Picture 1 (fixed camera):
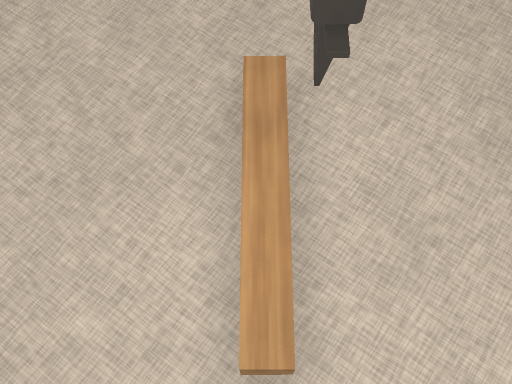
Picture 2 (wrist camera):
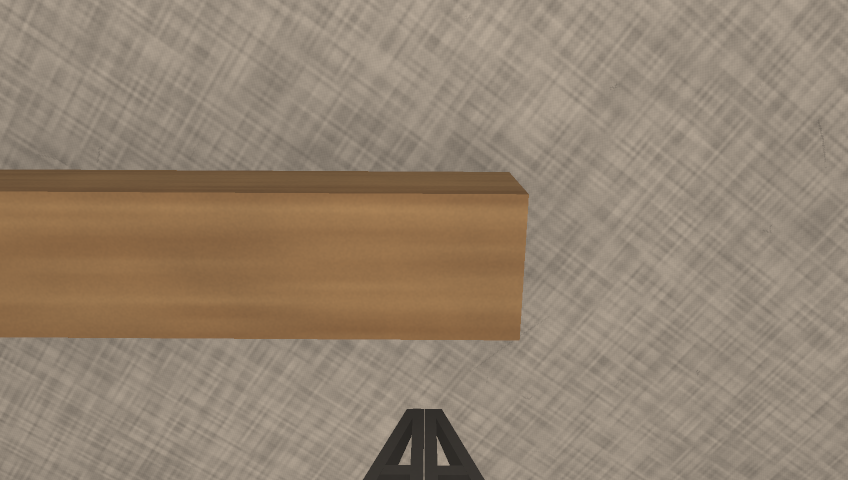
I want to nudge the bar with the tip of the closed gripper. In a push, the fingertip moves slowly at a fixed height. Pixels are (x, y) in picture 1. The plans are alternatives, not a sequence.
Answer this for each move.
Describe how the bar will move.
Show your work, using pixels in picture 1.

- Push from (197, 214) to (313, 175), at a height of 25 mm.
Center of mass: (265, 199)
Looking along the push, its line passes 2 mm left of the center of mass.
That leaves almost no lever to turn it.
Answer: It slides along with almost no turn.

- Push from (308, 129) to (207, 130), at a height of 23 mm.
Center of mass: (265, 199)
Looking along the push, its line passes 57 mm right of the center of mass.
Pushing on the right turns it counterclockwise.
Answer: It slides, and turns counterclockwise by about 30° (seen from above).

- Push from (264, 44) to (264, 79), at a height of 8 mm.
Center of mass: (265, 199)
The line of the push goes through the center of mass.
That leaves almost no lever to turn it.
Answer: It slides along with almost no turn.

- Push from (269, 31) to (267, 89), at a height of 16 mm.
Center of mass: (265, 199)
Looking along the push, its line passes 1 mm right of the center of mass.
That leaves almost no lever to turn it.
Answer: It slides along with almost no turn.

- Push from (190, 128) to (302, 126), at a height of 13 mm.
Center of mass: (265, 199)
Looking along the push, its line passes 66 mm left of the center of mass.
Pushing on the left turns it clockwise.
Answer: It slides, and turns clockwise by about 20° (seen from above).

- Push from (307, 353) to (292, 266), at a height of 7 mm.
Center of mass: (265, 199)
Looking along the push, its line passes 13 mm right of the center of mass.
The fingertip meets that side 82° from head-on, so it slides along it, and the force ends up near the center of mass.
Answer: It slides along with almost no turn.

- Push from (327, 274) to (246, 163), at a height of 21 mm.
Center of mass: (265, 199)
Looking along the push, its line passes 3 mm right of the center of mass.
That leaves almost no lever to turn it.
Answer: It slides along with almost no turn.
